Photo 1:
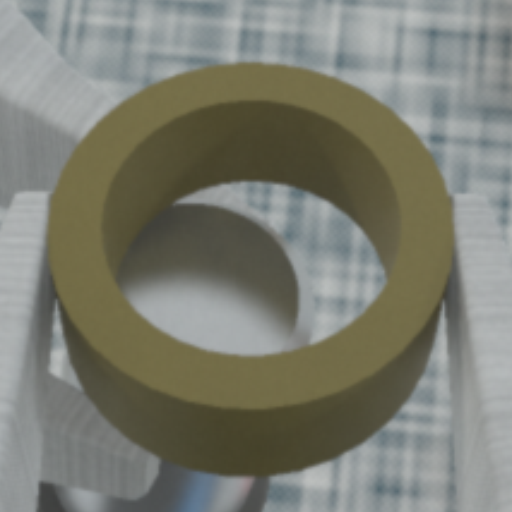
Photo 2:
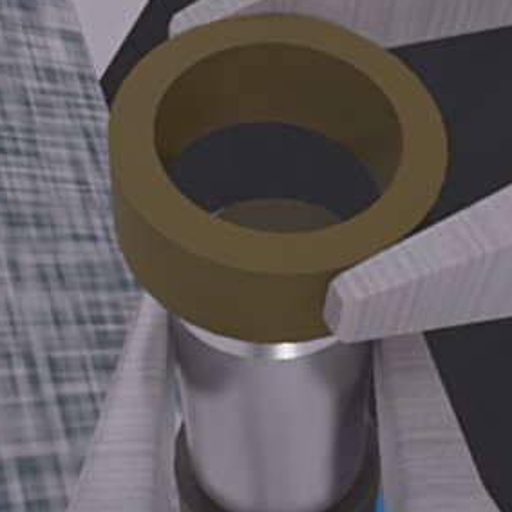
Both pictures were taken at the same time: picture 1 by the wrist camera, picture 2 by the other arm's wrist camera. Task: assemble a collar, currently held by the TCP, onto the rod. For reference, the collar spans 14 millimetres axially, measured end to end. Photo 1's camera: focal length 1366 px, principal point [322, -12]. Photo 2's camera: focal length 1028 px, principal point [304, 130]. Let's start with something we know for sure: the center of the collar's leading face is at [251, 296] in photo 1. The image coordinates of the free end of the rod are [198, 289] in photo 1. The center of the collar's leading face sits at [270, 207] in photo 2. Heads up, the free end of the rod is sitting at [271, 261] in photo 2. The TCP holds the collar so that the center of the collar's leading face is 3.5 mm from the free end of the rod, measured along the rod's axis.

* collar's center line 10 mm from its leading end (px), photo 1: [252, 242]
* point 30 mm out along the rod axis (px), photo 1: [248, 108]
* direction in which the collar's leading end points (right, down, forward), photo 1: [-0.05, 0.68, 0.74]
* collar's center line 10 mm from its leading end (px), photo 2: [276, 154]
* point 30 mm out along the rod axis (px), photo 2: [265, 58]
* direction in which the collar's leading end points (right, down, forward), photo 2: [-0.10, 0.65, 0.75]
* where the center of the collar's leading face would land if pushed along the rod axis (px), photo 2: [271, 227]
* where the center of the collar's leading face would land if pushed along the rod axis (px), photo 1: [245, 314]

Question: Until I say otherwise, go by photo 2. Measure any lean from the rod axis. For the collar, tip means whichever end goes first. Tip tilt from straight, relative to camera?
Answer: 8° away from the camera.

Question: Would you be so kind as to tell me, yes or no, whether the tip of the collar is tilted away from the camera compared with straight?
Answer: Yes

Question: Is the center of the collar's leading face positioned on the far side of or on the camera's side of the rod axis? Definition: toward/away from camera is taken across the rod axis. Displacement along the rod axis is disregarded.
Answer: far side

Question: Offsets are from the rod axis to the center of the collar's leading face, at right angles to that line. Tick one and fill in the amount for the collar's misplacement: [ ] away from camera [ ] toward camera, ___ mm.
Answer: Away from camera, 5.4 mm

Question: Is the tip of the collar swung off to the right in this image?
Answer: No.

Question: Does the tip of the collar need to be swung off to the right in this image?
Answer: Yes.
